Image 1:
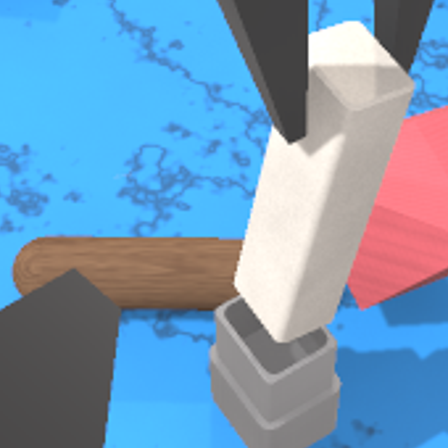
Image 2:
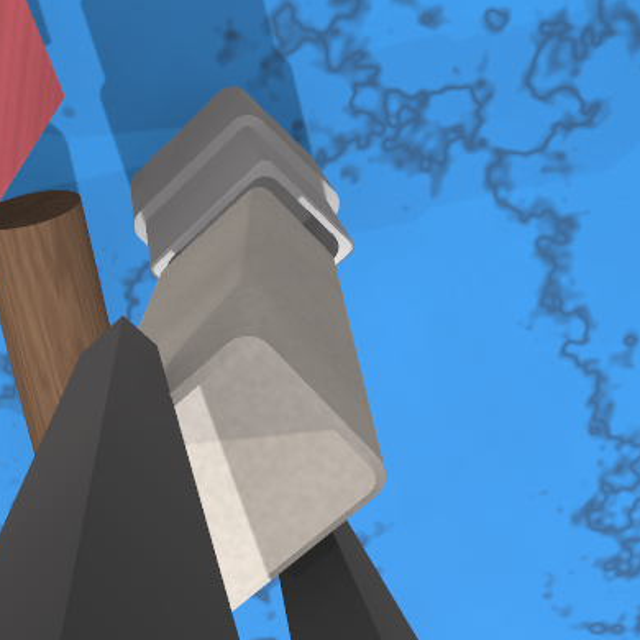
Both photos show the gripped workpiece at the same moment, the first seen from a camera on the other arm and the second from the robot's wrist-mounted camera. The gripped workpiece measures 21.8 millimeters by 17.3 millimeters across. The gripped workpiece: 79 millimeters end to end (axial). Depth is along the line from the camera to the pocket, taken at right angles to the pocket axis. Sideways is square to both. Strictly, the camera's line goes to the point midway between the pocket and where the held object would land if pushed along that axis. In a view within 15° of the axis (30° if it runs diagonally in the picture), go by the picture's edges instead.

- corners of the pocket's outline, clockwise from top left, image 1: [219, 310], [280, 276], [332, 342], [270, 378]
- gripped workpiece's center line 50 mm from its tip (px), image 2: [235, 376]
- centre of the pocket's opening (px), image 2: [252, 258]
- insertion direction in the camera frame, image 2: [0.03, -0.31, 0.95]
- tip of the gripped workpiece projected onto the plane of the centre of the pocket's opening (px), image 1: [282, 320]
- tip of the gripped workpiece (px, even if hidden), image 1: [282, 302]
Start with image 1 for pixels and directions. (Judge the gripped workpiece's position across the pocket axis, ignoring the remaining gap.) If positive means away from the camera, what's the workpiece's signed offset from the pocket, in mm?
+1.8 mm
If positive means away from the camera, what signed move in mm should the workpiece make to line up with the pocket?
-1.8 mm
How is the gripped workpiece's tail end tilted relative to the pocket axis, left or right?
right
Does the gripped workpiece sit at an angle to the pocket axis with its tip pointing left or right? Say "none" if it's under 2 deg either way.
left
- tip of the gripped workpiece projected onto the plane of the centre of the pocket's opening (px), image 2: [239, 251]
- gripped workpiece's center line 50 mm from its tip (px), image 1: [324, 162]
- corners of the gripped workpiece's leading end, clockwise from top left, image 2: [161, 278], [259, 187], [333, 263], [233, 351]
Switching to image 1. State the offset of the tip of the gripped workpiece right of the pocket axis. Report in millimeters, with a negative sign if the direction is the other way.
1.6
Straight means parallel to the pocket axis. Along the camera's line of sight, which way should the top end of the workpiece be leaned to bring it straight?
Toward the camera
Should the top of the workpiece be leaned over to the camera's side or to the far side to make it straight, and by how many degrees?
To the camera's side, 7 degrees.
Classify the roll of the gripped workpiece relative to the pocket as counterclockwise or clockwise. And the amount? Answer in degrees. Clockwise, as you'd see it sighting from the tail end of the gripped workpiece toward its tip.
clockwise, 1 deg
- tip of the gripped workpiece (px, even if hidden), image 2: [246, 271]
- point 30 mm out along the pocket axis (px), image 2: [281, 337]
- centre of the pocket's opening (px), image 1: [275, 326]
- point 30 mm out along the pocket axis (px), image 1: [277, 260]
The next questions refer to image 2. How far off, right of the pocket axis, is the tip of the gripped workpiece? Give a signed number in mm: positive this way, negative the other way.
-1.5
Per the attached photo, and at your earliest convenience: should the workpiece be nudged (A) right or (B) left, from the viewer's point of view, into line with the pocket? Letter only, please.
A
